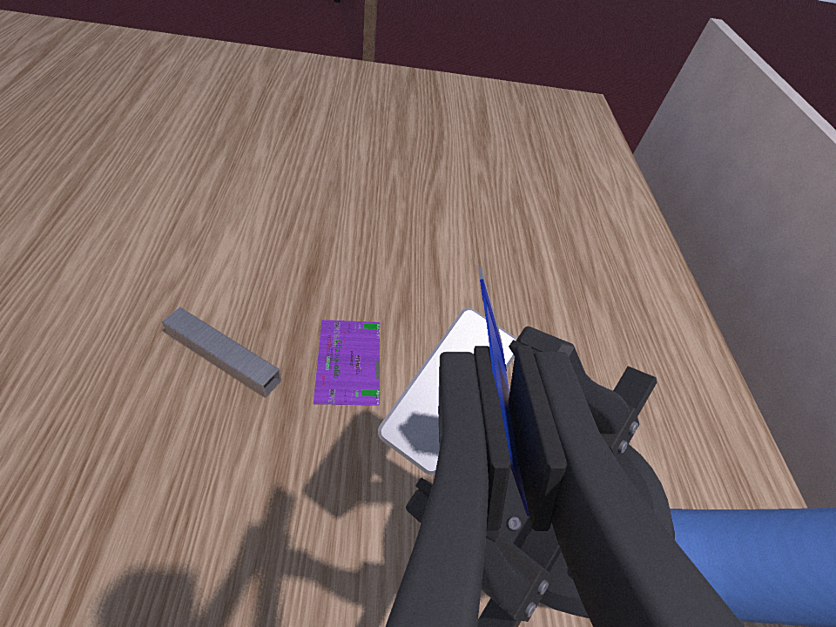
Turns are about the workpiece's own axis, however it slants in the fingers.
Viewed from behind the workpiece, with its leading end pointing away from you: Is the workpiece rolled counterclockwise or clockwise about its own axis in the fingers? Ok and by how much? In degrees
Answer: 17 degrees counterclockwise
